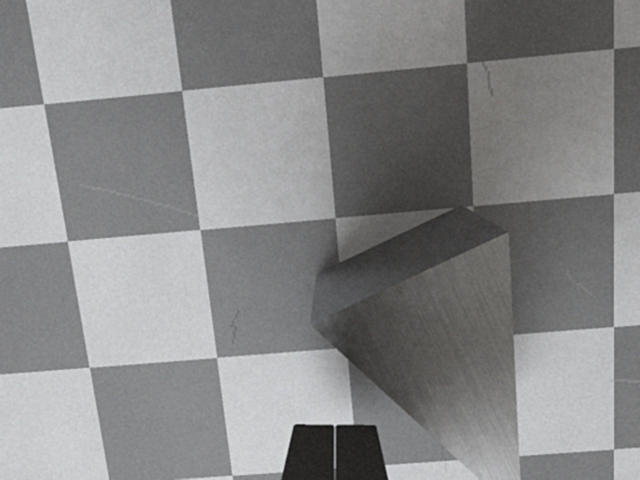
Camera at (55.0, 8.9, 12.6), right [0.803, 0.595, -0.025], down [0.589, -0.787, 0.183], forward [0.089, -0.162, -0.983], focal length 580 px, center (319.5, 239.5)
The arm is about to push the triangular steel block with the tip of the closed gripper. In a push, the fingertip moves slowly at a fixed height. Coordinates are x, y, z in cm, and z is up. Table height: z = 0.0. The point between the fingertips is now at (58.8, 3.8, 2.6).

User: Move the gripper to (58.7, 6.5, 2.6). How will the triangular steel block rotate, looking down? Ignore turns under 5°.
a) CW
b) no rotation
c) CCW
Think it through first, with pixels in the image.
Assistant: The push goes from (334, 474) to (421, 364).
In the image, it goes mostly up.
The center of mass is at (430, 328). Projected to the push's height, it's at (438, 344).
The push's line passes through the center of mass.
Pushing up, through the center of mass, slides it with almost no turn.
Answer: b
